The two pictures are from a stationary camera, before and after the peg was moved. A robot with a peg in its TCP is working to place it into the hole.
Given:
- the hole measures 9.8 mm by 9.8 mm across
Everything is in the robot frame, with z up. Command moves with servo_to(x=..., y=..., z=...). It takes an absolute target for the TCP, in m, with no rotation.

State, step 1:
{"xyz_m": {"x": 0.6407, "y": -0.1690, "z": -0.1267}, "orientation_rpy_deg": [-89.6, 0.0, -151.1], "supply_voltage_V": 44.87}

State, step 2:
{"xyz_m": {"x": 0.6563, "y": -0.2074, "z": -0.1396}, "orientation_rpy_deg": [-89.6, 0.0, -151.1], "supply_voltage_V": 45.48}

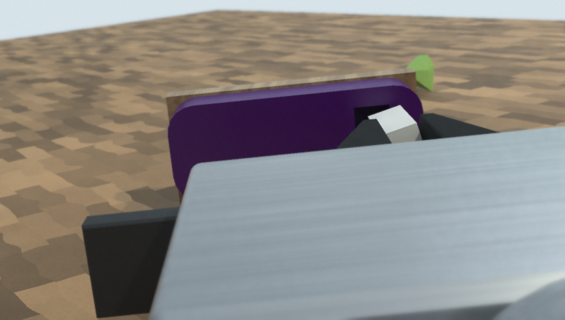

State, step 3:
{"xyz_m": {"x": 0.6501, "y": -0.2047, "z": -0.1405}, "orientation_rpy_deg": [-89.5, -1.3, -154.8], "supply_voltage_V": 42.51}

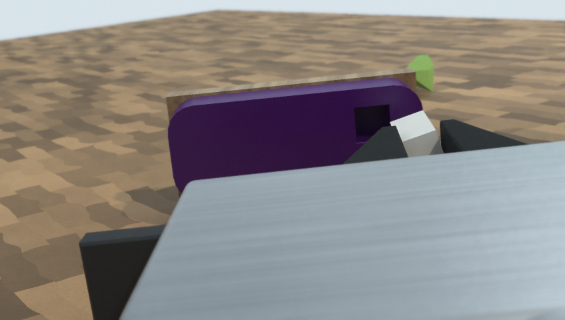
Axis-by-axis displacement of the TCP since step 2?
{"x": -0.0062, "y": 0.0027, "z": -0.0009}
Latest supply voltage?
42.51 V
